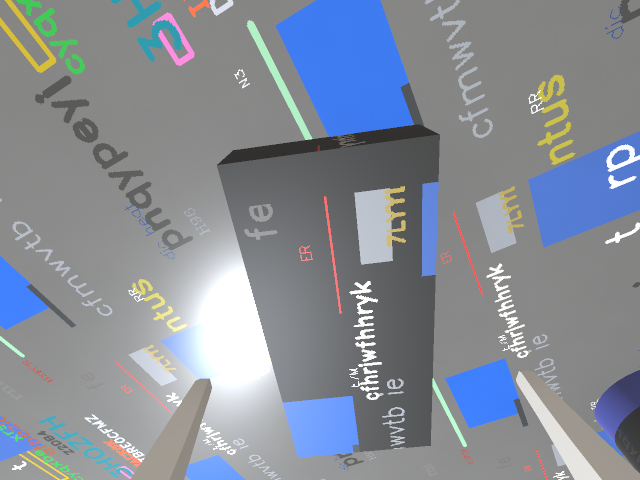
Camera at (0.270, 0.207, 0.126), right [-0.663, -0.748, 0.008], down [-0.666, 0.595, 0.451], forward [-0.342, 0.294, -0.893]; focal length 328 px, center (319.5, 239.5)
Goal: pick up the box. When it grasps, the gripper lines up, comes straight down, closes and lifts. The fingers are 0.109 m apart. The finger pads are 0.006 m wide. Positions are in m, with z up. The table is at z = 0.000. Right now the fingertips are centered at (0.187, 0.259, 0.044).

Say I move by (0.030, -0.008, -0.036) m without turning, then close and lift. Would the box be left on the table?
No

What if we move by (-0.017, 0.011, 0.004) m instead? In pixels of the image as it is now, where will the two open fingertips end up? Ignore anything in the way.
(223, 429) and (515, 422)

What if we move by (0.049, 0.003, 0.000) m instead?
(81, 304) and (435, 295)
